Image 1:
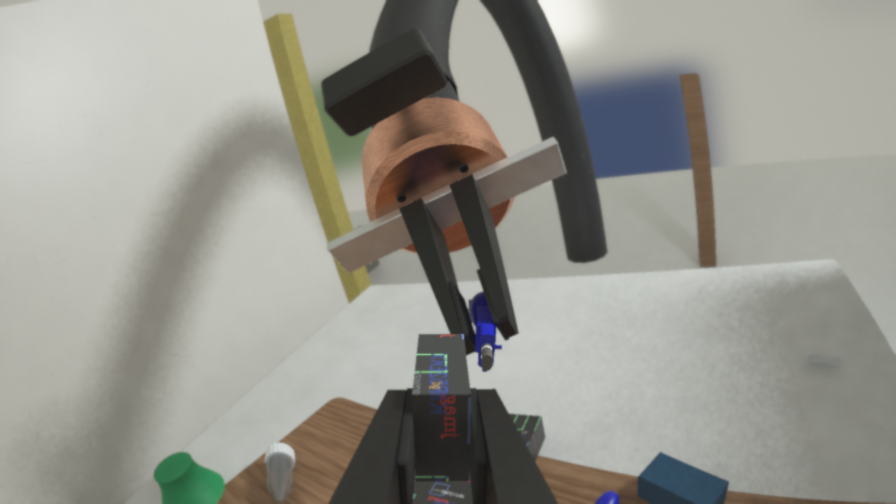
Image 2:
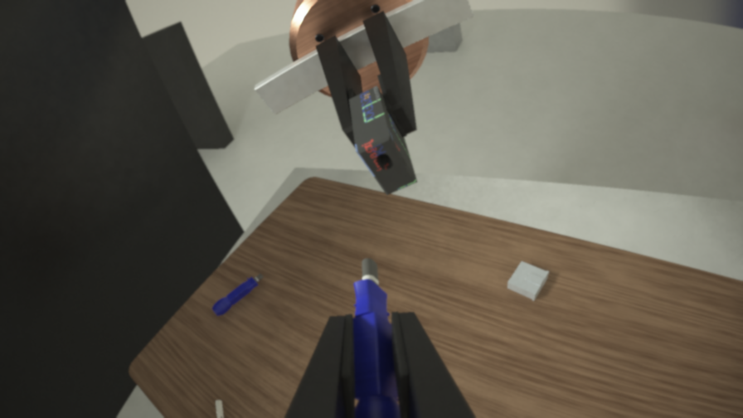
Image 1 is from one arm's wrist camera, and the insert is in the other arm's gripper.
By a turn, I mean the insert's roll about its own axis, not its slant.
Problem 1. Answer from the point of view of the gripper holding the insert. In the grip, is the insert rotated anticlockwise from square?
Yes
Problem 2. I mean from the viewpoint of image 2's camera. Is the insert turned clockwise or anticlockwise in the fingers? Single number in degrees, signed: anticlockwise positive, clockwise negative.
27
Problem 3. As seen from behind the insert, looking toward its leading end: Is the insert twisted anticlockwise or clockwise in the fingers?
Anticlockwise
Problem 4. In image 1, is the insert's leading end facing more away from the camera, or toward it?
Toward
